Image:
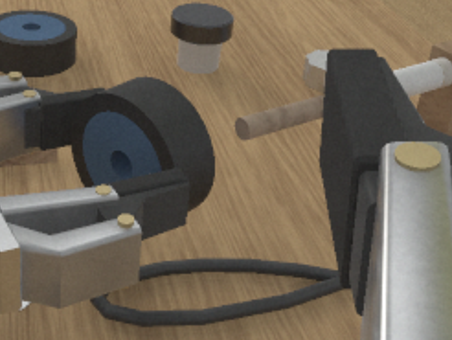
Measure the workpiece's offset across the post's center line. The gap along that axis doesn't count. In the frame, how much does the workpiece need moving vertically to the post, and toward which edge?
3 mm, toward the bottom edge
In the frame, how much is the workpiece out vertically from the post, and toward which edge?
3 mm, toward the top edge
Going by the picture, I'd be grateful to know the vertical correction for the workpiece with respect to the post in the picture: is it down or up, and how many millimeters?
Down, 3 mm
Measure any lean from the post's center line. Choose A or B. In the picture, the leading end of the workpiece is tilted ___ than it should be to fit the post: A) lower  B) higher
B
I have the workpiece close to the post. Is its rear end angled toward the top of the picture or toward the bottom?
Bottom
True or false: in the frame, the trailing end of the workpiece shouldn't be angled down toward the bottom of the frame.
True
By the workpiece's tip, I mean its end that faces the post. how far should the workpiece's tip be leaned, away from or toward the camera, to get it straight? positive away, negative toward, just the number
-11.4°
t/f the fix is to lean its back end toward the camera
false
